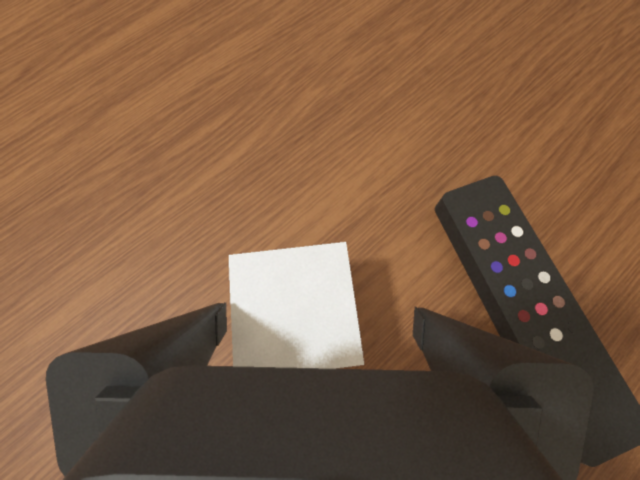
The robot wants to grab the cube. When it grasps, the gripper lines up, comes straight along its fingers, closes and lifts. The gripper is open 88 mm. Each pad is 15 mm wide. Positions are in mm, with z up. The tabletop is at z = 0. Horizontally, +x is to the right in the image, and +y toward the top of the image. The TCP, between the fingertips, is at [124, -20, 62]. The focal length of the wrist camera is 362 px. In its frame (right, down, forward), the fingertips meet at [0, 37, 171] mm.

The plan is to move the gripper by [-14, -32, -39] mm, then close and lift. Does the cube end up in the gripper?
No
